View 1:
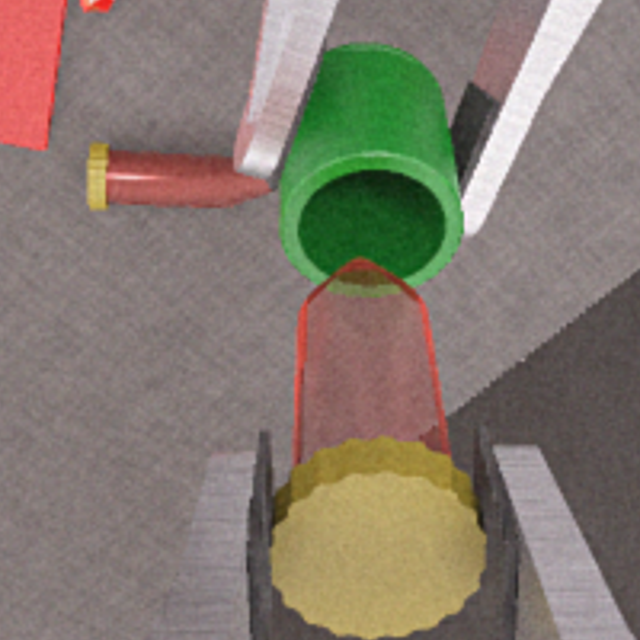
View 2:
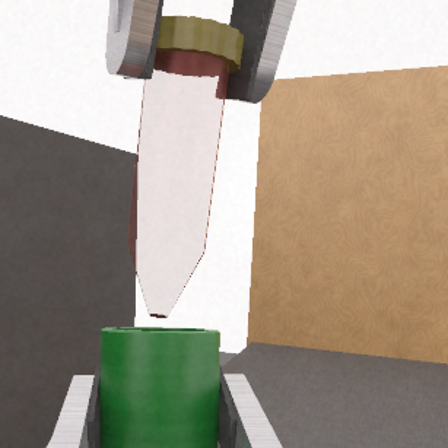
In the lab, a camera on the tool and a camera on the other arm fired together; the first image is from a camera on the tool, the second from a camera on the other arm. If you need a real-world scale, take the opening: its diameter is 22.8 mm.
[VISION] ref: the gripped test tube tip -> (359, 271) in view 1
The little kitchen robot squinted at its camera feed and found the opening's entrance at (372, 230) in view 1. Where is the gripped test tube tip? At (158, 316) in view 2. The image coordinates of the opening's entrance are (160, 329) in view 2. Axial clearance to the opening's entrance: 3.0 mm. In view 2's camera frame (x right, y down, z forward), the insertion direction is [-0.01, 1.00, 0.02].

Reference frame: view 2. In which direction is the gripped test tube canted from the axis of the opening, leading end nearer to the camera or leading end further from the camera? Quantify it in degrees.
Further, 11°
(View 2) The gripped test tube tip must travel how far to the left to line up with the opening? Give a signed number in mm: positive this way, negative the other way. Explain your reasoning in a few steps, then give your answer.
Leading end at (158, 316), opening at (160, 329)
Gap along the axis ≈ 3.0 mm
Pushed straight in, it lands at (158, 328)
Its miss has a component of 2.3 px to the left
Scale that way ≈ 4.11 px/mm
Offset = 2.3 / 4.11 = 0.6 mm
So: -0.6
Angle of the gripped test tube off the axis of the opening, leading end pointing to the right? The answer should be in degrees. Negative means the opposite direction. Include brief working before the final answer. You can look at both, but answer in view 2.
Leading end at (158, 316)
50 mm back along its center line: (182, 103)
If it were straight, that would be at (161, 113)
The difference has a component of 20.8 px to the right
At about 4.21 px/mm, that's 20.8 / 4.21 = 4.9 mm
Its tail end leans asin(4.9 / 50) = 6° that way, so its leading end points to the left
So: -6
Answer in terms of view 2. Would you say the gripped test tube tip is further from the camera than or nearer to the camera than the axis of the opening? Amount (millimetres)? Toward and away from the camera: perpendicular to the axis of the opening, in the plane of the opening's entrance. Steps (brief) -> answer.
View 2: leading end at (158, 316), opening at (160, 329)
View 1: leading end at (359, 271), opening at (372, 230)
Let g be the gap along the axis, d the offset away from view 2's camera, and s the offset to the right in view 2
s ≈ -0.6 mm
In view 2 it looks 3.3 mm out along the axis: 1.0 g + 0.04 d = 3.3
In view 1 it looks 6.2 mm out along the axis: 0.63 g + 0.68 d - 0.38 s = 6.2
Solving: g = 3.1 mm, d = 5.9 mm
So: Further, 5.9 mm
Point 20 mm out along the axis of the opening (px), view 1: (379, 319)
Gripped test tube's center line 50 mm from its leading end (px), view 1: (372, 473)
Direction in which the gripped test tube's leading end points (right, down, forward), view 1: [-0.03, -0.51, 0.86]
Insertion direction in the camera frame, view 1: [-0.04, -0.68, 0.73]
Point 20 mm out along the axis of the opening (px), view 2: (161, 244)
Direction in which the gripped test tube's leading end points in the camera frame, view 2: [-0.11, 0.97, 0.21]
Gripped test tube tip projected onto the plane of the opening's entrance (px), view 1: (359, 258)
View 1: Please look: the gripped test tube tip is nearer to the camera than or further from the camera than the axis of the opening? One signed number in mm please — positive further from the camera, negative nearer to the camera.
5.5
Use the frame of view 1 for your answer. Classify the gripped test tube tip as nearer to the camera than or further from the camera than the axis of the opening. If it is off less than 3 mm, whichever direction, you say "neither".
Further
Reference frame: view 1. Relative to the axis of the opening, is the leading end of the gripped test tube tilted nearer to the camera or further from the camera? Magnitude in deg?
Further, 12°
